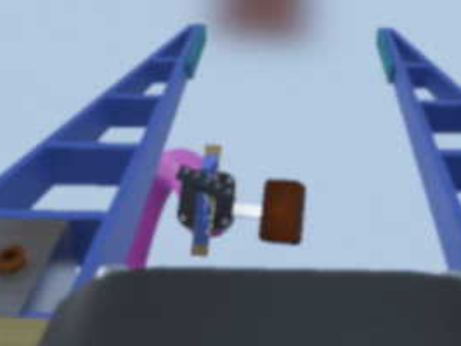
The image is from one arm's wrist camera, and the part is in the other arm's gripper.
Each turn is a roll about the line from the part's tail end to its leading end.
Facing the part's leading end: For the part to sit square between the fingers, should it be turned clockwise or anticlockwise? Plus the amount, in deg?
19.4° anticlockwise

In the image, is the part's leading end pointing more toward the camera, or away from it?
Toward
